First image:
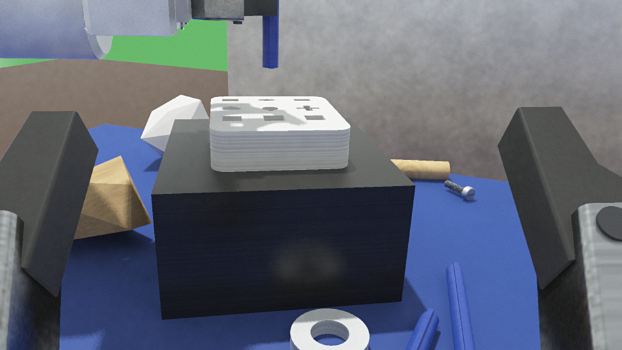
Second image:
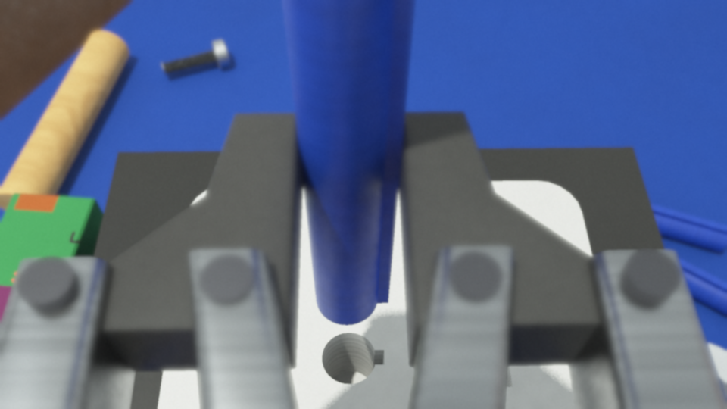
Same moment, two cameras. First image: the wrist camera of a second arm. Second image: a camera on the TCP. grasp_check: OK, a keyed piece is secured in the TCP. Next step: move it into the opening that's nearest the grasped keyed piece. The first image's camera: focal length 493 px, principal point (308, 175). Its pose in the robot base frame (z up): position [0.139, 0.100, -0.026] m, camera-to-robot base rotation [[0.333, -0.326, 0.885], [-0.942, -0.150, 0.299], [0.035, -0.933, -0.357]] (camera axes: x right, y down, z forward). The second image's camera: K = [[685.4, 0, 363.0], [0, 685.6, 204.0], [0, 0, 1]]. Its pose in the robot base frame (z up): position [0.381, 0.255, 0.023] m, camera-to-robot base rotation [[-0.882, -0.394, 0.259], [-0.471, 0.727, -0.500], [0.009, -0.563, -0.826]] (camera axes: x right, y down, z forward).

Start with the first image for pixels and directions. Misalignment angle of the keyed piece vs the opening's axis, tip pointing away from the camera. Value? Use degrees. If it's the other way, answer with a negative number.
0.0
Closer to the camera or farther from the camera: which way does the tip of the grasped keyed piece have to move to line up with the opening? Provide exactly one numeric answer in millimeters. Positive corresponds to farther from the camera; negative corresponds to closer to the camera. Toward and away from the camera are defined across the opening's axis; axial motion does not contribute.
0
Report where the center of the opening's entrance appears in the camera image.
(270, 108)
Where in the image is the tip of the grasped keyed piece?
(270, 67)
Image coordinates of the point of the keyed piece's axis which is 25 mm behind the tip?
(270, 21)
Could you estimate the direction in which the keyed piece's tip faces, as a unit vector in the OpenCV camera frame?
[-0.03, 0.93, 0.36]
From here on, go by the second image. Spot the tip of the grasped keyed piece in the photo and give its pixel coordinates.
(346, 296)
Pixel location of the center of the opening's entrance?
(348, 357)
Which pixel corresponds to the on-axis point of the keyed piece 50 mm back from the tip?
(340, 45)
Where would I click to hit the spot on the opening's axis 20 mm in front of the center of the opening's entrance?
(347, 309)
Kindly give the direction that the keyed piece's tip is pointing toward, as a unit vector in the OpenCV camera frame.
[-0.01, 0.56, 0.83]
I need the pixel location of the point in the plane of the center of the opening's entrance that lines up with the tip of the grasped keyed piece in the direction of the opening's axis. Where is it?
(348, 357)
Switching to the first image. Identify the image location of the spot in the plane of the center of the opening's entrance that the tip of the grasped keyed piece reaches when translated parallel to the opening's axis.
(270, 108)
